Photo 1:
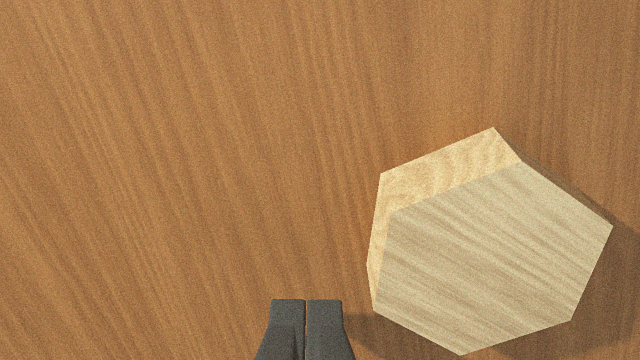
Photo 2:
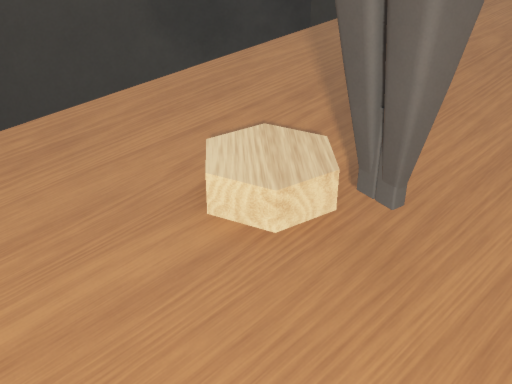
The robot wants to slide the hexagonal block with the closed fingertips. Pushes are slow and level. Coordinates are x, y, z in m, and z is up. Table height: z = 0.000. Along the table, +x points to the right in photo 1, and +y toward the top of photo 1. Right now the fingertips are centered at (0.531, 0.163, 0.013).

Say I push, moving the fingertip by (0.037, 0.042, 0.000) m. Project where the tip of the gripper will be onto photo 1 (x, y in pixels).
(450, 181)

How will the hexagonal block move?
It slides, and turns clockwise by about 25° (seen from above).

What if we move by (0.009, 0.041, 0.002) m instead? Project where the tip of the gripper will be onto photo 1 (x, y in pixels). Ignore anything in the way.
(341, 190)
